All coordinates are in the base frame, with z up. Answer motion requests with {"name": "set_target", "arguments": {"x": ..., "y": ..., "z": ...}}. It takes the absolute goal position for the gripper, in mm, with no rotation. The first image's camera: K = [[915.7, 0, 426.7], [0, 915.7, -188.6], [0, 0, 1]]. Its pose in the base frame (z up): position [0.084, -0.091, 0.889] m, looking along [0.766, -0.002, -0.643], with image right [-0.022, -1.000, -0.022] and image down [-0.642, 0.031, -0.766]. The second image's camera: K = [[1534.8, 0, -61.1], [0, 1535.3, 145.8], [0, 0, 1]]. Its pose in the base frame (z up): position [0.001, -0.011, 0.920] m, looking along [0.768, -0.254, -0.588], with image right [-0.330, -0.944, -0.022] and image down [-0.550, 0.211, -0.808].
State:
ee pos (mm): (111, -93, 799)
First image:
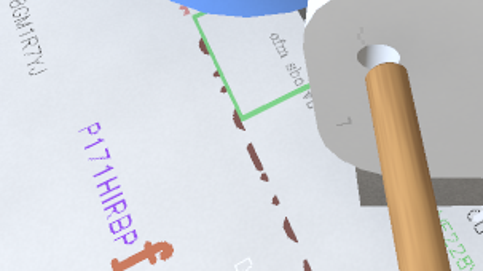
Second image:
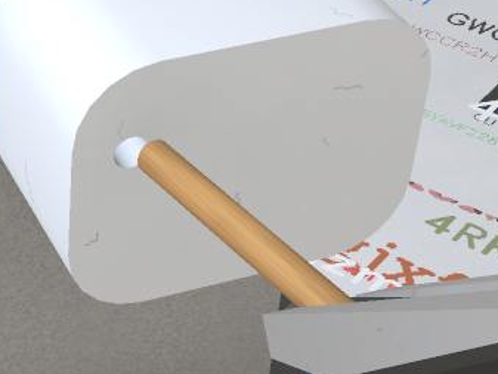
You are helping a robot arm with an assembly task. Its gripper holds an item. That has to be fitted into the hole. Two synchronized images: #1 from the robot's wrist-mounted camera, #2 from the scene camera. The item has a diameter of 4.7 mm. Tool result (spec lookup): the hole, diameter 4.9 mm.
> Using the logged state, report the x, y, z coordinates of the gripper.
(111, -93, 799)
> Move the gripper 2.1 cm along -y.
{"name": "set_target", "arguments": {"x": 111, "y": -114, "z": 799}}
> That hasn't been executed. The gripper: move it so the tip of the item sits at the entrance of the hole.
{"name": "set_target", "arguments": {"x": 114, "y": -92, "z": 797}}
